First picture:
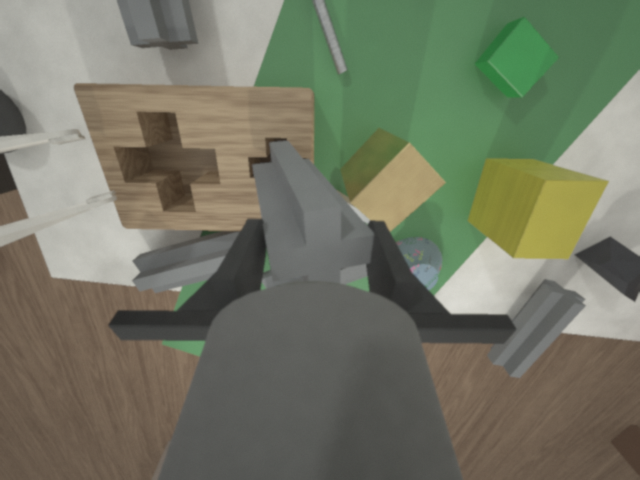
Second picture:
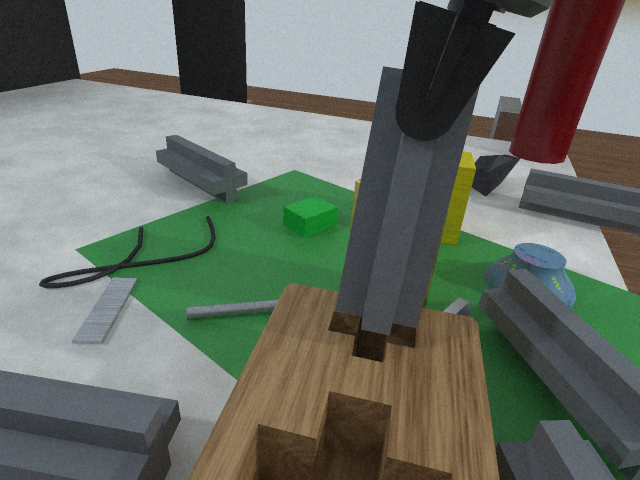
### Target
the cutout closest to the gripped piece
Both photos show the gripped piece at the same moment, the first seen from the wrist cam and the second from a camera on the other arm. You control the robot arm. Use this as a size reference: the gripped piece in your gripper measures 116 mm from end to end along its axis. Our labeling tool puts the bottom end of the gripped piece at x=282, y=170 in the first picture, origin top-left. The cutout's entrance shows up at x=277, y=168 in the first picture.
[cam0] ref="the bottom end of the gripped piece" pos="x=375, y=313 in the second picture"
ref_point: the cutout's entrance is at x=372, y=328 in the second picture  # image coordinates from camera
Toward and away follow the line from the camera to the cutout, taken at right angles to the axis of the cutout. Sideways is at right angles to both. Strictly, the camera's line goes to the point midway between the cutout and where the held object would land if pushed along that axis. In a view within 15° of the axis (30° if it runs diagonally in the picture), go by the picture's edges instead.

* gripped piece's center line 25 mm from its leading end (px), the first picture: x=287, y=181
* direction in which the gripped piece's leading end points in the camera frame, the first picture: [-0.26, -0.50, 0.83]
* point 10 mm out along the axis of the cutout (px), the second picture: x=375, y=313
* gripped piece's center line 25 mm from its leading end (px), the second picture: x=385, y=268
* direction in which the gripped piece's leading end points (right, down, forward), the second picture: [-0.16, 0.95, 0.28]
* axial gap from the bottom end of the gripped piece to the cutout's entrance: 6.5 mm
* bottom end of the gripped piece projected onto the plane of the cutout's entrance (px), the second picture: x=374, y=323
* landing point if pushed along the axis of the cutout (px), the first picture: x=283, y=168
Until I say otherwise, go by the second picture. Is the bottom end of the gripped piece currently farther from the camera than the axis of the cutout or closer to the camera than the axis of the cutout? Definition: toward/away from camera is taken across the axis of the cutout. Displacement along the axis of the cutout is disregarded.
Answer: farther
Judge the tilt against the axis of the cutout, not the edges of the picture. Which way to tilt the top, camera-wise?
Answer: Toward the camera.
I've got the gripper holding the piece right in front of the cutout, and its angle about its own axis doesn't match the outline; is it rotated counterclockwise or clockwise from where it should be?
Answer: It's rotated 3.5° counterclockwise from where it should be.
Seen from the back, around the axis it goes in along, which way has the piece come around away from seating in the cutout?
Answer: Counterclockwise
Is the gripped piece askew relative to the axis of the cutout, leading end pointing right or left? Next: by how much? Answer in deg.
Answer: 3.3° left
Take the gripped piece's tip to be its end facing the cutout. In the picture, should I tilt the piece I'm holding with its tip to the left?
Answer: No
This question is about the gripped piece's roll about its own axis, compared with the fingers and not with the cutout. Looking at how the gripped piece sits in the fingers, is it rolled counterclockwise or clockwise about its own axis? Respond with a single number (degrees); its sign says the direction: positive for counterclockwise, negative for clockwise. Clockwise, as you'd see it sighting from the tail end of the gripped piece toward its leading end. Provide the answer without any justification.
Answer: +3.1
